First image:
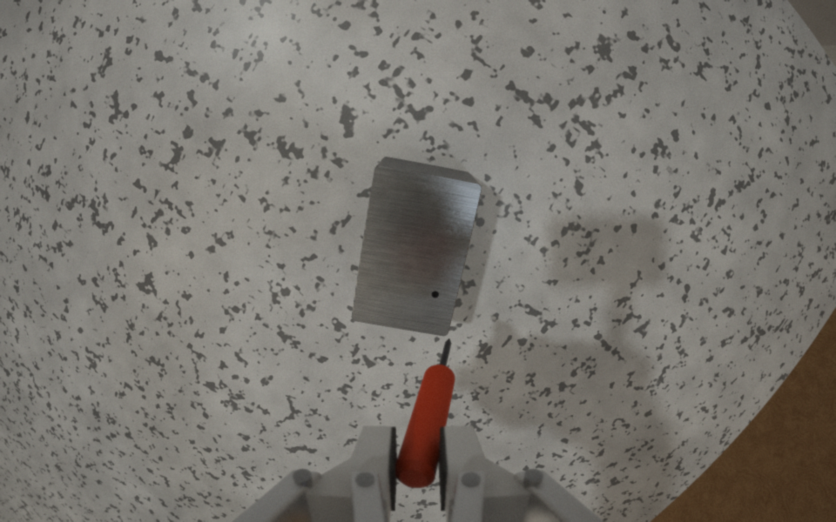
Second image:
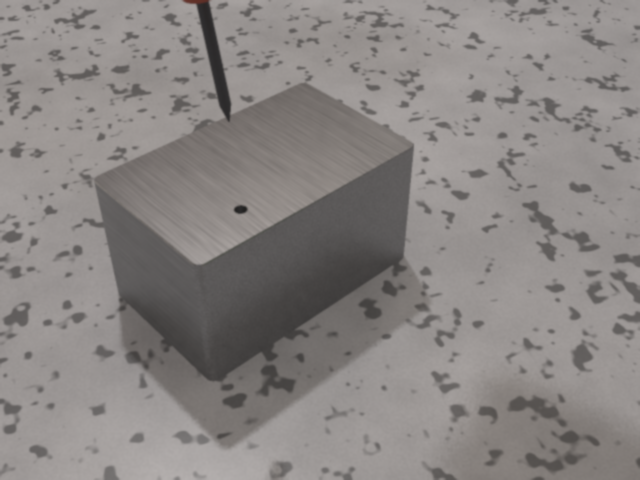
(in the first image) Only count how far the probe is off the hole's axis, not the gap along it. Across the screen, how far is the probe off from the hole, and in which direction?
4.1 mm to the right
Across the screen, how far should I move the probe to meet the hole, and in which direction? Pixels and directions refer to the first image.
4.1 mm to the left
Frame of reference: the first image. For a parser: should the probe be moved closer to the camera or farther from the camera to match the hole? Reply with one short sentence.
It should be moved closer to the camera.
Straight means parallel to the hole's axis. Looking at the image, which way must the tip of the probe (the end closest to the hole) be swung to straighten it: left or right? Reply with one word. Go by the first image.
left
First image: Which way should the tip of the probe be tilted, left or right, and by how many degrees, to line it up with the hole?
Left, 10.1 degrees
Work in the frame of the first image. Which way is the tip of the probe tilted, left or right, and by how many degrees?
Right, 10.1 degrees
